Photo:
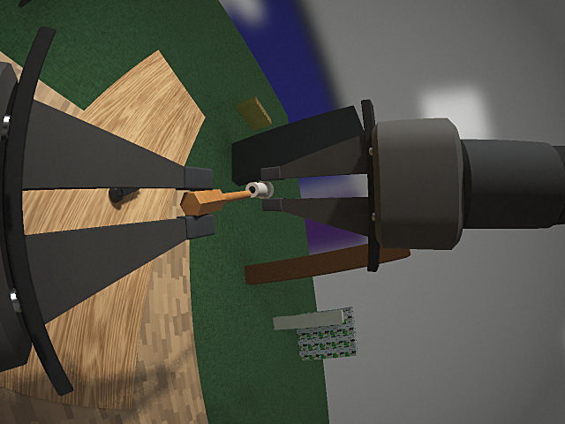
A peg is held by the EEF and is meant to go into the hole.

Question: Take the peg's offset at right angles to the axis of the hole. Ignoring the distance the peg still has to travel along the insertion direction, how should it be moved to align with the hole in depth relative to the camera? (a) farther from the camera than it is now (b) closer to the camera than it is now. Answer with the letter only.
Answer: a

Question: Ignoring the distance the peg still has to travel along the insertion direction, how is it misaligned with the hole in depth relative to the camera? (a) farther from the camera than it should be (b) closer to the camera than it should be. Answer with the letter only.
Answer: b

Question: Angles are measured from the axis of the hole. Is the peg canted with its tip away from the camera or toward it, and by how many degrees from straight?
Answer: Tip away from the camera, 8.1°

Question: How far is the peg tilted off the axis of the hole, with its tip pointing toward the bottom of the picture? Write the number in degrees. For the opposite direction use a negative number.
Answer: -2.4

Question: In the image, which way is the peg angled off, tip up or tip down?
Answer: Tip up

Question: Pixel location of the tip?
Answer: (247, 194)

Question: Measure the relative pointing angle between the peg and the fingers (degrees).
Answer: 13.2

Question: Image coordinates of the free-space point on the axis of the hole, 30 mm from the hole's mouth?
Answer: (226, 190)

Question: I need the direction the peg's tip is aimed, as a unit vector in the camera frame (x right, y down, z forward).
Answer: [0.23, -0.13, 0.96]

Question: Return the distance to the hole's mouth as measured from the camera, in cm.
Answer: 15.9 cm

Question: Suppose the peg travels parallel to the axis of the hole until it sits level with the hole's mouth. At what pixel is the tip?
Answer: (254, 194)

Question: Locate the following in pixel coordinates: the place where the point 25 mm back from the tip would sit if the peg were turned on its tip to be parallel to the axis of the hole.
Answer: (225, 195)
